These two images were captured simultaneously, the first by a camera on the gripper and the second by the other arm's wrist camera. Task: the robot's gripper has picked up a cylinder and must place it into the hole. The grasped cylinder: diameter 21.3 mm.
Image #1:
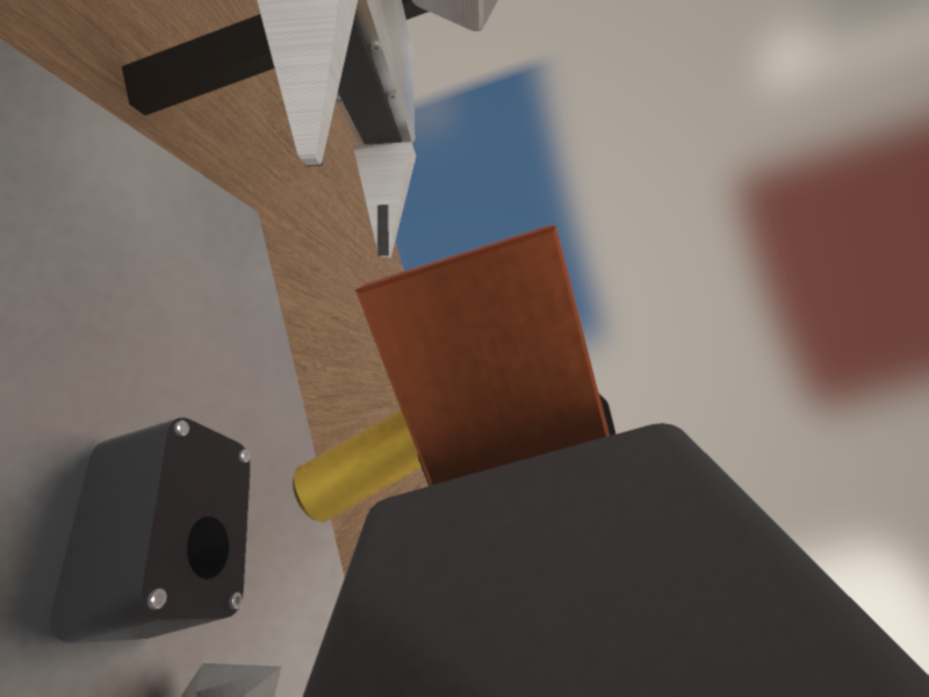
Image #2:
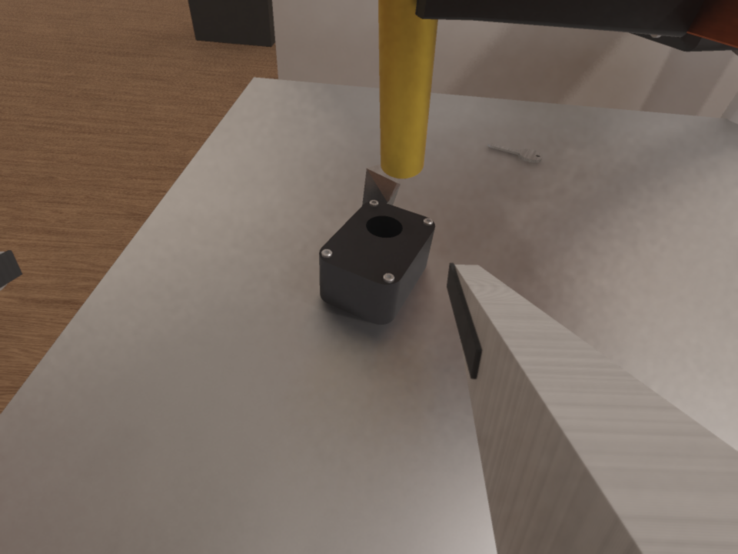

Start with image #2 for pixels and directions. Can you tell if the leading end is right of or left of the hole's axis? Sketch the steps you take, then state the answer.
Leading end at (401, 166), hole at (384, 226)
Gap along the axis ≈ 42.9 mm
Pushed straight in, it lands at (392, 235)
Its miss has a component of 9.2 px right
Scale that way ≈ 1.74 px/mm
Offset = 9.2 / 1.74 = 5.3 mm
Answer: right
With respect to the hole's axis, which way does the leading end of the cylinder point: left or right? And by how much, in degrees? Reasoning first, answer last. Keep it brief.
Leading end at (401, 166)
50 mm back along its center line: (406, 67)
If it were straight, that would be at (417, 55)
The difference has a component of 9.8 px left
At about 2.49 px/mm, that's 9.8 / 2.49 = 3.9 mm
Its rear end leans asin(3.9 / 50) = 4° that way, so its leading end points right
Answer: right, 4 degrees
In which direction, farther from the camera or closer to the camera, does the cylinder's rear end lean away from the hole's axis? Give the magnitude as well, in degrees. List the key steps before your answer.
If it were straight, the cylinder would be seen about 62° from end-on
It's seen about 49° from end-on
Its rear end leans 62 - 49 = 13° closer to the camera, so its leading end points farther from the camera
Answer: closer, 13 degrees
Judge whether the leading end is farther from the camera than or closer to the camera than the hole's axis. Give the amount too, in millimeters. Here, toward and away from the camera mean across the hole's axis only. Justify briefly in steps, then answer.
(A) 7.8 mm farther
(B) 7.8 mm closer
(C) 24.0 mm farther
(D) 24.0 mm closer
Image #2: leading end at (401, 166), hole at (384, 226)
Image #1: leading end at (307, 496), hole at (209, 546)
Let g be the gap along the axis, d the offset away from image #2's camera, and s the offset to the right in image #2
s ≈ 5.3 mm
In image #2 it looks 30.1 mm out along the axis: 0.81 g + 0.59 d - 0.01 s = 30.1
In image #1 it looks -7.5 mm across the axis (down is positive): 1.0 d + 0.06 s = -7.5
Solving: g = 42.9 mm, d = -7.8 mm
Answer: B
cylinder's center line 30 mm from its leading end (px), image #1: (383, 454)
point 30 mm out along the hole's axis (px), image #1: (285, 525)
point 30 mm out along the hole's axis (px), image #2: (389, 180)
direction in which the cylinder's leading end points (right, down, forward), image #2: [0.04, 0.56, 0.83]
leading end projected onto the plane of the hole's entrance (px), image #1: (195, 528)
